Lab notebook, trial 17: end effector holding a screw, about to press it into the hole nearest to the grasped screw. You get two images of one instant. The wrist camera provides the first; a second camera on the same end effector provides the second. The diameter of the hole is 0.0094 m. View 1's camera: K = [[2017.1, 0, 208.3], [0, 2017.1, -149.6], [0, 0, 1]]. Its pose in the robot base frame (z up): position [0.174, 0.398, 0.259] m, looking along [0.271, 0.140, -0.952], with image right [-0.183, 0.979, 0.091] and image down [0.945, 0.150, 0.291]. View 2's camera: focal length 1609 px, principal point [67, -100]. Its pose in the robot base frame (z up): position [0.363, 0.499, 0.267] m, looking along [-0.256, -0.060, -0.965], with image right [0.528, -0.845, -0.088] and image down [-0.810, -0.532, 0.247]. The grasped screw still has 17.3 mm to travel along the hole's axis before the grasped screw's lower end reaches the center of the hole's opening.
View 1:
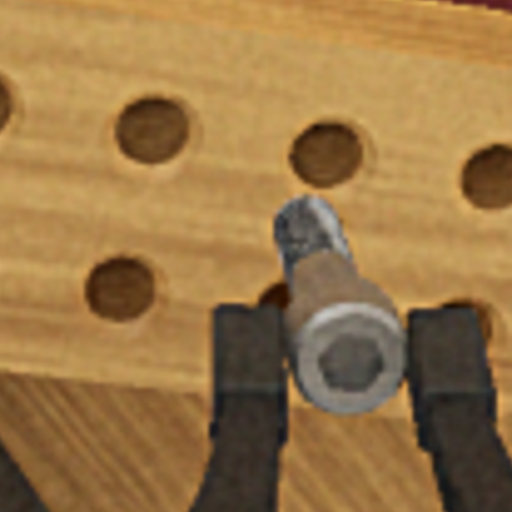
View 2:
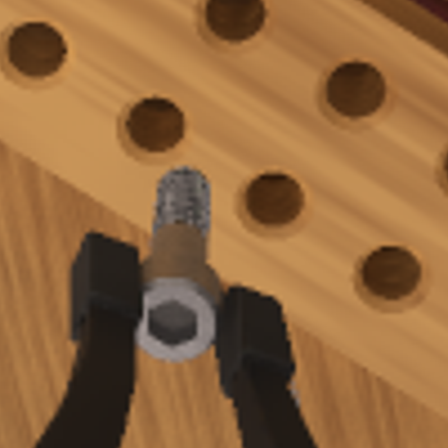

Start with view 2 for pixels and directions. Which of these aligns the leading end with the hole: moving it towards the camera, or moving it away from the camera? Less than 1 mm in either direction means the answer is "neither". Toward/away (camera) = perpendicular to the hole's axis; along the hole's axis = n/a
Towards
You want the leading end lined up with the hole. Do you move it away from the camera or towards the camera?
Towards
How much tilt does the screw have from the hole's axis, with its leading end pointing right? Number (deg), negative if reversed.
+1
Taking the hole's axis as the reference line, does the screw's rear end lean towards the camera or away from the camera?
Away
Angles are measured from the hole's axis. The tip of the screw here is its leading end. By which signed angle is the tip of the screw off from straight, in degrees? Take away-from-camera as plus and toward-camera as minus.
-4°
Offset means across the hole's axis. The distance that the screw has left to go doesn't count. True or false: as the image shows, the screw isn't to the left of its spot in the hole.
True
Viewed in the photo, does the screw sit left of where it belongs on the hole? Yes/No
No
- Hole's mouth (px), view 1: [328, 160]
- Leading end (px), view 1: [305, 224]
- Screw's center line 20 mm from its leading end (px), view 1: [330, 299]
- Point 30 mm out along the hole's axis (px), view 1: [368, 278]
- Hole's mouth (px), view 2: [155, 128]
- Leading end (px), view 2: [184, 189]
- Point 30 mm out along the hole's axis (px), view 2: [148, 212]
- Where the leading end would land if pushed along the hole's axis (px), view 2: [186, 143]
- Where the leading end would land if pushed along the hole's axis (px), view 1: [286, 160]
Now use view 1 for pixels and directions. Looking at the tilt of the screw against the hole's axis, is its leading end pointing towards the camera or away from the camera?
Away
